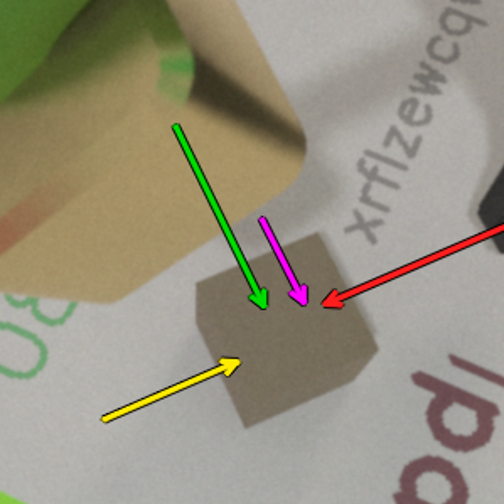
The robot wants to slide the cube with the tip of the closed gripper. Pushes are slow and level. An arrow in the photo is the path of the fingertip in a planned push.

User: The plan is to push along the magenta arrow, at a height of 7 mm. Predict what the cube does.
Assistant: It slides, and turns clockwise by about 15° (seen from above).
